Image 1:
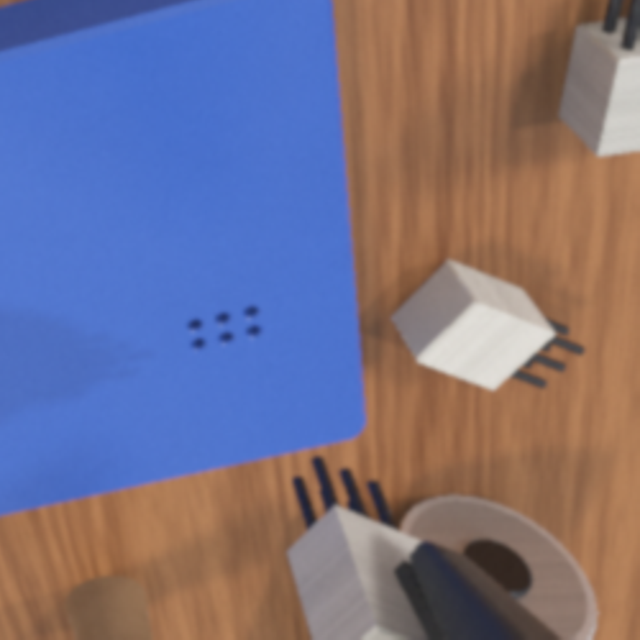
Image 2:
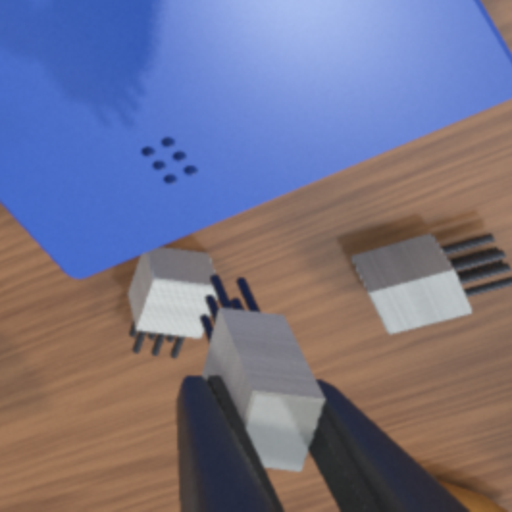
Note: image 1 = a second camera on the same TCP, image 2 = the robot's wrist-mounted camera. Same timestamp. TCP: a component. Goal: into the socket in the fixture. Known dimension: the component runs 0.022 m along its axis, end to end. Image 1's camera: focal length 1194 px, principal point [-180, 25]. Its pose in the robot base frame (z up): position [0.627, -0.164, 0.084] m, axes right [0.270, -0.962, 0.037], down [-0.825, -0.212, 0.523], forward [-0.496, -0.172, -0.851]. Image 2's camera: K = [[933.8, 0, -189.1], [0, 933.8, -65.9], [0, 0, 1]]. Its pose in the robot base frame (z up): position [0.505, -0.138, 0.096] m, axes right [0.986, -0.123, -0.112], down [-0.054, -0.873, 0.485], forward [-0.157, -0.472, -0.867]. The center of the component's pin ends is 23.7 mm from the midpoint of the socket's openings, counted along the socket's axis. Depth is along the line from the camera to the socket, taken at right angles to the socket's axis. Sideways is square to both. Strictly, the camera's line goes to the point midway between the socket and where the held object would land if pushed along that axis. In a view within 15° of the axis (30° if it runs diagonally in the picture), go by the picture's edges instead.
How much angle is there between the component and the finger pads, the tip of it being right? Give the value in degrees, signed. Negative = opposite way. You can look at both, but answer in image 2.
6.0
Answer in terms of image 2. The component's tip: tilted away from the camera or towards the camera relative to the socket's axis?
away
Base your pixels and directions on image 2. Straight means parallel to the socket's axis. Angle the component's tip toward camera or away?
toward
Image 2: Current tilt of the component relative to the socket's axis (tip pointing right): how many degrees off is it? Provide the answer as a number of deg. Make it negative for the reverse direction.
-3.2
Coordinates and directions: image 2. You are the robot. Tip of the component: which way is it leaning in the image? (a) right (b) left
b
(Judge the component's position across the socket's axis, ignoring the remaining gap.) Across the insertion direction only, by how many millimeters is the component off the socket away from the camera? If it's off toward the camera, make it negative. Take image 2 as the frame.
+4.1 mm
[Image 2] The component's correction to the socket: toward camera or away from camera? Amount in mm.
Toward camera, 4.1 mm.
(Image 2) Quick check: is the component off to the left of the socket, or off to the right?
It's off to the right.
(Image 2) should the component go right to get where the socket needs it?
no
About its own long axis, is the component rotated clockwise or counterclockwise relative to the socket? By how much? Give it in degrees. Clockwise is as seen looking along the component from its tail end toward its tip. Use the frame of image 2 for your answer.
clockwise, 41.2 deg
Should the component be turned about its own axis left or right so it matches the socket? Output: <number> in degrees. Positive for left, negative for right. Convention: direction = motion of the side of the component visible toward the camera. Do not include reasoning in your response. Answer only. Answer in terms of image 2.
41.2
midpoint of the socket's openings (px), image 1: [224, 329]
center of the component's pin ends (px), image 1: [335, 481]
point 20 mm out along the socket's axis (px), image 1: [283, 462]
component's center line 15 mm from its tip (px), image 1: [379, 607]
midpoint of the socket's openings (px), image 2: [168, 161]
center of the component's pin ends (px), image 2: [222, 299]
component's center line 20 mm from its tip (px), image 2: [272, 420]
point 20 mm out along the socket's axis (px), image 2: [200, 260]
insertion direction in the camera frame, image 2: [0.11, -0.48, 0.87]
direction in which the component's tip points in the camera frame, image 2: [0.11, -0.36, 0.93]
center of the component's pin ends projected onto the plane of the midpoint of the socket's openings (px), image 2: [182, 178]
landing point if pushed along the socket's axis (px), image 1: [258, 320]
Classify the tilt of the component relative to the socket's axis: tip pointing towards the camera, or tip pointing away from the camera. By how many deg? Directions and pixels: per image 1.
away, 6.2 deg
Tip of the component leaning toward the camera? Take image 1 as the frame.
No
